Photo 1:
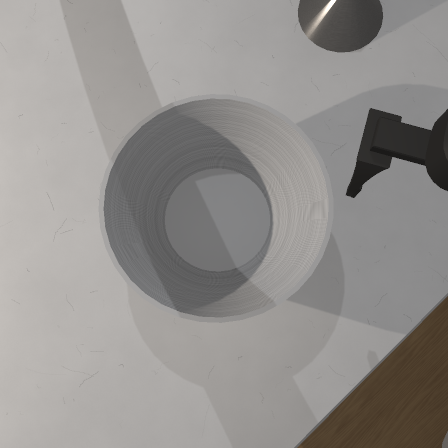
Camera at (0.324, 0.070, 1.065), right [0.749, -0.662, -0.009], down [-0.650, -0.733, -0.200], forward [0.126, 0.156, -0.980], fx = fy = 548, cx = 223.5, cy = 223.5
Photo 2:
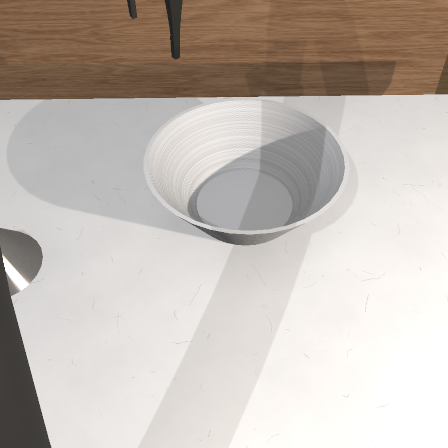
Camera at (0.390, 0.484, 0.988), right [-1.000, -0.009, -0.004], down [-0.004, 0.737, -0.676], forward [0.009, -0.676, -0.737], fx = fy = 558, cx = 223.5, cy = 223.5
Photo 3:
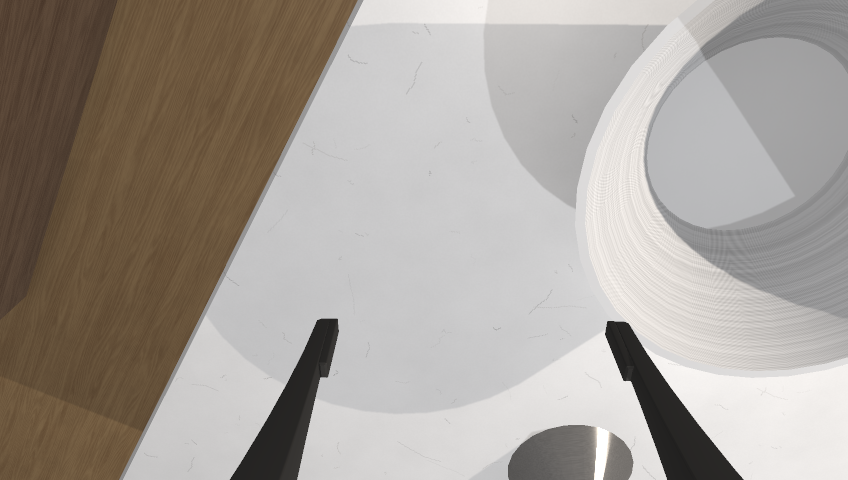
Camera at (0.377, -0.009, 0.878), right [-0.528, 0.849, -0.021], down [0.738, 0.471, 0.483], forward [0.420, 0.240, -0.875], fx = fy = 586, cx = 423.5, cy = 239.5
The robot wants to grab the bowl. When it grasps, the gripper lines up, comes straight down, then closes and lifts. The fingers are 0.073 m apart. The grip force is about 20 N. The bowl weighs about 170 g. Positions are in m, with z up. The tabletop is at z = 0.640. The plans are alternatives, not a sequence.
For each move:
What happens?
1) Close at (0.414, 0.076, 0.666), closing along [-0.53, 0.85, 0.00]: It swings in the fingers, since they grip too far from its center of mass.
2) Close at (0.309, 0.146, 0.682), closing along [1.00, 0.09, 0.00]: It swings in the fingers, since they grip too far from its center of mass.
